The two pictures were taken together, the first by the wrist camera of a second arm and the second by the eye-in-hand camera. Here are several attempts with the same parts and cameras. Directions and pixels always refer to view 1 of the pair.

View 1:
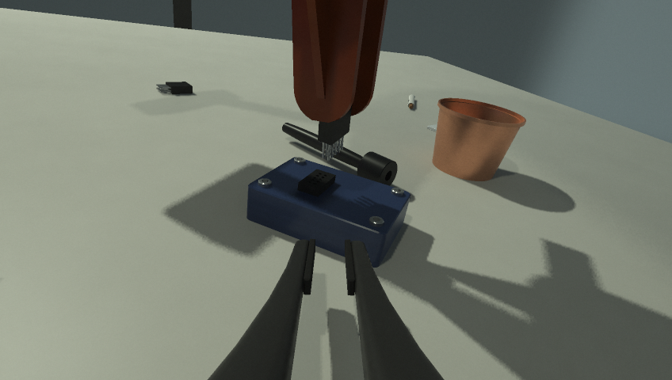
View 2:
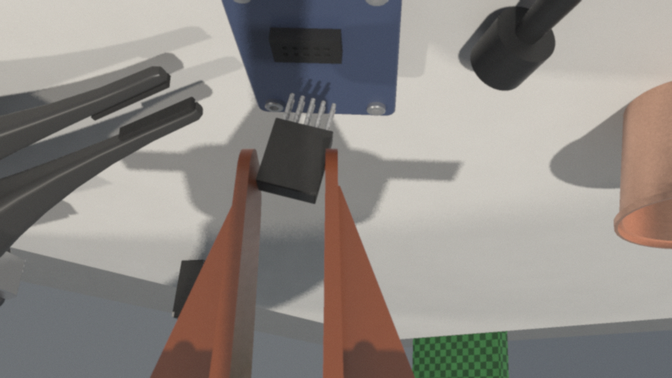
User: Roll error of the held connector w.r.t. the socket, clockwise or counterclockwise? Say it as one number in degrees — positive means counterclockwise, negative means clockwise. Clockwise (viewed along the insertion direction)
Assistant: -6

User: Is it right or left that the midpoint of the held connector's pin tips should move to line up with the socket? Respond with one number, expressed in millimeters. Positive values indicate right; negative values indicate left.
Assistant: -4.4

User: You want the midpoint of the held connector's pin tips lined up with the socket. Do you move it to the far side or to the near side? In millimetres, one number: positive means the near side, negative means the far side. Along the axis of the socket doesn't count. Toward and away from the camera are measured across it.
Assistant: +0.9

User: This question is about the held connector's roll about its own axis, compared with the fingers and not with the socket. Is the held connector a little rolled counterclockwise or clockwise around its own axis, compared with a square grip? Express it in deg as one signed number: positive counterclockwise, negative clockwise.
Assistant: -2

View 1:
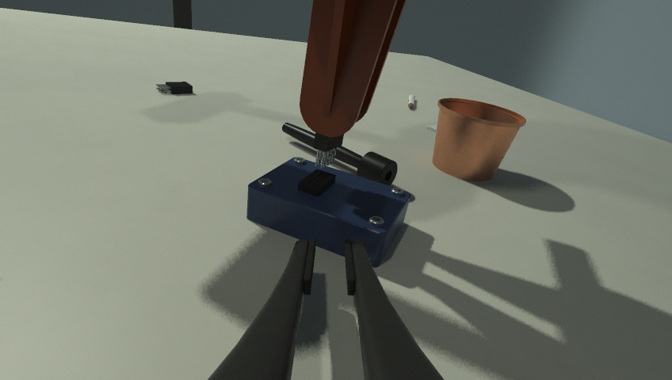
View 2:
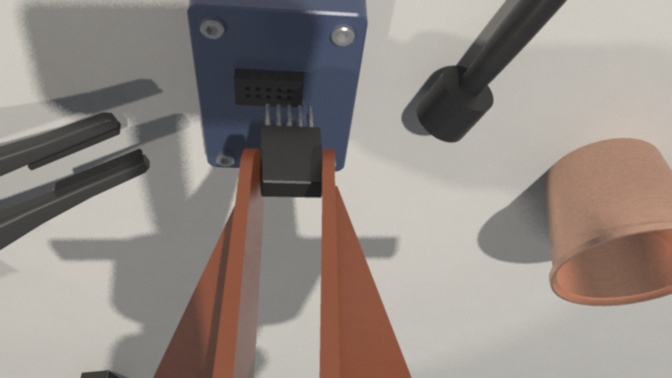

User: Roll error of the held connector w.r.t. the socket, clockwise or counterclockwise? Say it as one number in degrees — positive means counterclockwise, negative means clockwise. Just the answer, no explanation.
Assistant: -4

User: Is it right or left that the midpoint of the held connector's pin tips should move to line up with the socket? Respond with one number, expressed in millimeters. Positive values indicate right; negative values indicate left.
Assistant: -2.0

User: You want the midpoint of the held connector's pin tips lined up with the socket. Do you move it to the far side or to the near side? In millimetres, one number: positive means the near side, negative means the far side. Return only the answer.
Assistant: +4.5

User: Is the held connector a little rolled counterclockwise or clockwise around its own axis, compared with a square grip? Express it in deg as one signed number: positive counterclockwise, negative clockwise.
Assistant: -10

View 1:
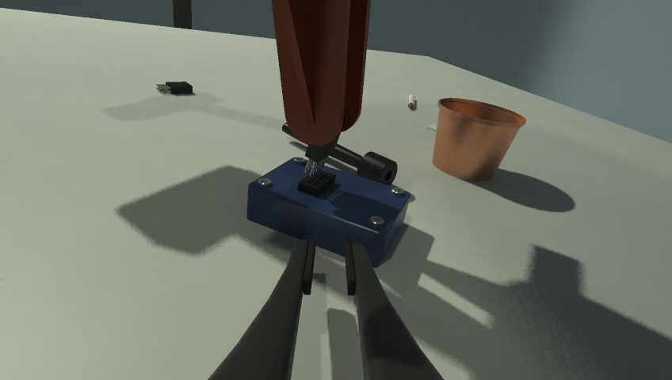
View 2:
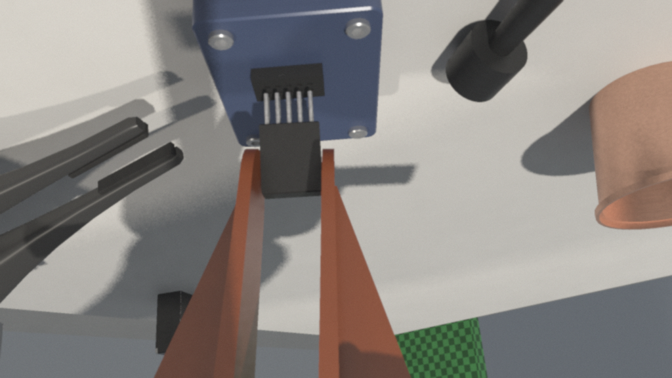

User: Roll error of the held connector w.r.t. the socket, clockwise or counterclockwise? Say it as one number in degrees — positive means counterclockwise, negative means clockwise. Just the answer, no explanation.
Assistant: -2

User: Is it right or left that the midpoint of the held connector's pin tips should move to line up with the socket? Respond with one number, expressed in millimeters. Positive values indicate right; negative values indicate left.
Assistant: +2.1

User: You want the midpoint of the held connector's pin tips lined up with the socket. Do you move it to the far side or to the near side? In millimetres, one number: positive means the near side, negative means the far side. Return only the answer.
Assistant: +0.8

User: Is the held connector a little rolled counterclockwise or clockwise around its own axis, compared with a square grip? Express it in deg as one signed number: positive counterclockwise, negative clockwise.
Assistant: -1

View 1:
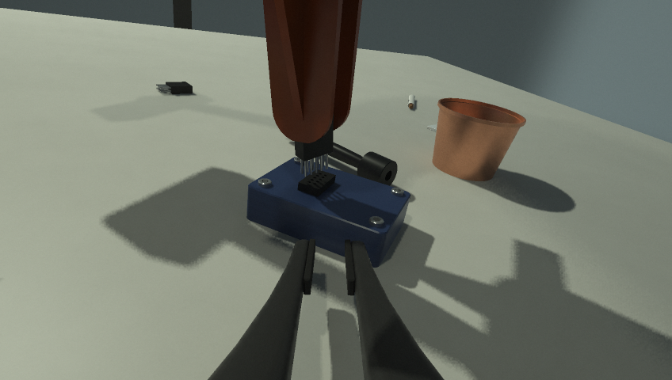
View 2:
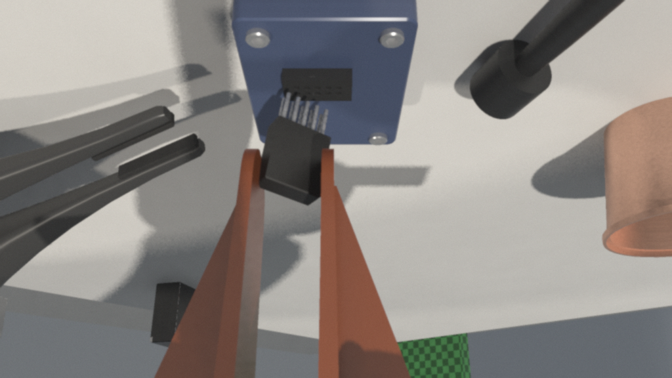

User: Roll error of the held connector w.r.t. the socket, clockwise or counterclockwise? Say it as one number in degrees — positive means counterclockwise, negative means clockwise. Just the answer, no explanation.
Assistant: -29

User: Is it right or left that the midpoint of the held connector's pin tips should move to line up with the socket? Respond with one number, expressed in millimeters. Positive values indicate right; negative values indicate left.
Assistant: +1.7

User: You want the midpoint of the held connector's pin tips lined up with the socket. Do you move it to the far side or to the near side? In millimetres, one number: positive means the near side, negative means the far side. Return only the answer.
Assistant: -2.4

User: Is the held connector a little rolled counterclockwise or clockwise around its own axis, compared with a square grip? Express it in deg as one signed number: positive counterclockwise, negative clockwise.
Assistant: -29
